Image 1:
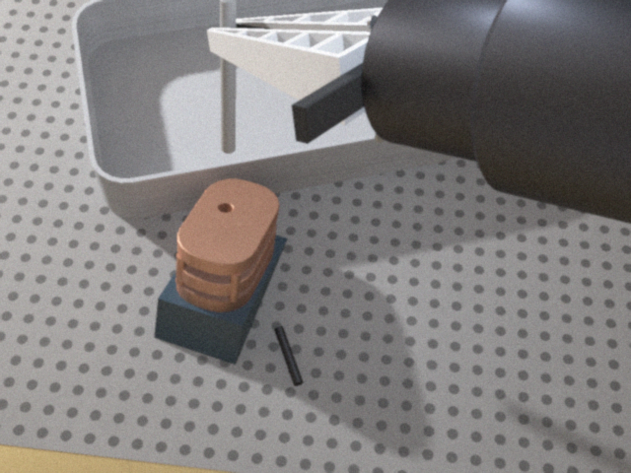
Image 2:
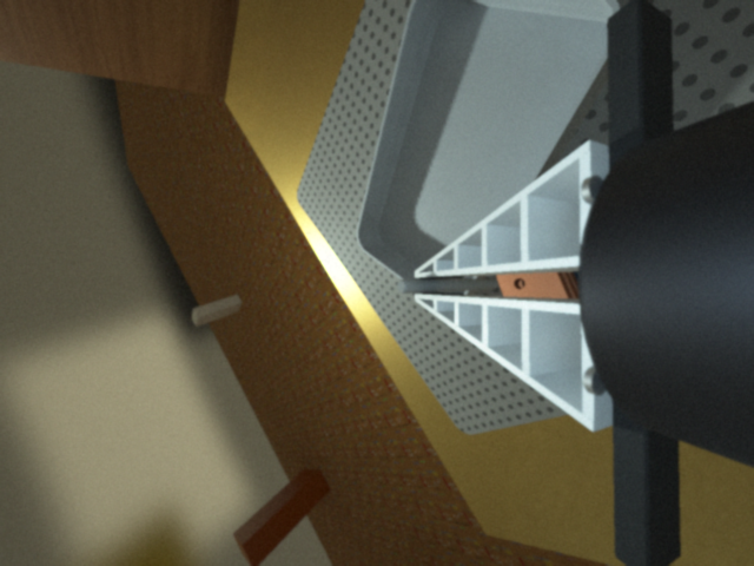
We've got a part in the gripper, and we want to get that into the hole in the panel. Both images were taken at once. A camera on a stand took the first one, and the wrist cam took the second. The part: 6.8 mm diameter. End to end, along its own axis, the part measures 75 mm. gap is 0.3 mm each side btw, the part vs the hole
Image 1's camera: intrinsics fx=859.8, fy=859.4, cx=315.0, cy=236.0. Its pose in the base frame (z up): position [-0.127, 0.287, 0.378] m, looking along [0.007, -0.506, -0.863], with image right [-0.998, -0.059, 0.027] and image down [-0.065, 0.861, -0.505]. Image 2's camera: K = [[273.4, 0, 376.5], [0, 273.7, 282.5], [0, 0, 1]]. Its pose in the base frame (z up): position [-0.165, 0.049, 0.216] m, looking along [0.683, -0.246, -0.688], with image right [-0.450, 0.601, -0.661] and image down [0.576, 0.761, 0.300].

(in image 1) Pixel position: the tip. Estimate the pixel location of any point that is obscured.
(228, 150)
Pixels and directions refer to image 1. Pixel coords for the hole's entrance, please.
(225, 207)
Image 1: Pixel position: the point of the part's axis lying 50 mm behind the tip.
(228, 53)
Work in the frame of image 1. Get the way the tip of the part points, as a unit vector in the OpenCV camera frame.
[-0.06, 0.77, 0.64]
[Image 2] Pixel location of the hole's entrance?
(519, 283)
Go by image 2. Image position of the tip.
(493, 284)
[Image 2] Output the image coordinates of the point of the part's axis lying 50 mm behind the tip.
(438, 285)
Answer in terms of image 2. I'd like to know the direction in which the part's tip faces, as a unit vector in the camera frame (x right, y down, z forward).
[0.82, -0.01, 0.57]
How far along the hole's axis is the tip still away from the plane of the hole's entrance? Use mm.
34.8 mm
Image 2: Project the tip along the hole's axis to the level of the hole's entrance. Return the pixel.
(518, 284)
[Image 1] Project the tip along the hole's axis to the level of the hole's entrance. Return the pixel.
(224, 207)
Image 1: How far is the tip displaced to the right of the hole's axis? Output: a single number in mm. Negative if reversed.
-0.7
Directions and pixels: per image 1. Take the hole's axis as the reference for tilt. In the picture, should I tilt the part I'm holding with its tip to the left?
Yes
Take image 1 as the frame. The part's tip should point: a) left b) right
a
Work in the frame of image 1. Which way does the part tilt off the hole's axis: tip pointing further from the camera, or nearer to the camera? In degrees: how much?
nearer, 2°
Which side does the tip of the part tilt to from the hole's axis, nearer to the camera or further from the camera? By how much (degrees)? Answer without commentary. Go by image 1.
nearer, 2°
